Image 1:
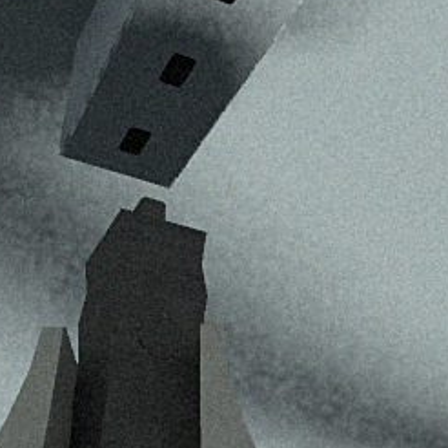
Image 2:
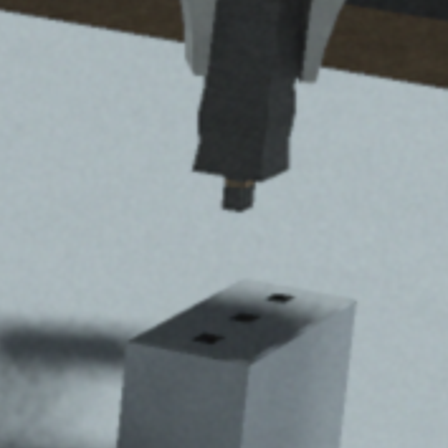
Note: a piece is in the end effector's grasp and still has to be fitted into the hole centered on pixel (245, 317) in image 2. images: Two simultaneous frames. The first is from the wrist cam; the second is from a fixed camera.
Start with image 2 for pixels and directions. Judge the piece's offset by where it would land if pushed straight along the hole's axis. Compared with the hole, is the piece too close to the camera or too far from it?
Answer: Too close

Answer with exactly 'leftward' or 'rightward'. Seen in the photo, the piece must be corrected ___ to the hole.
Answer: rightward

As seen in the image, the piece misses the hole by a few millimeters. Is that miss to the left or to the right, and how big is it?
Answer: To the left, 3.3 mm

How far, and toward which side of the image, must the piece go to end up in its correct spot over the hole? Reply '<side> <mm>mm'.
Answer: right 3.3mm
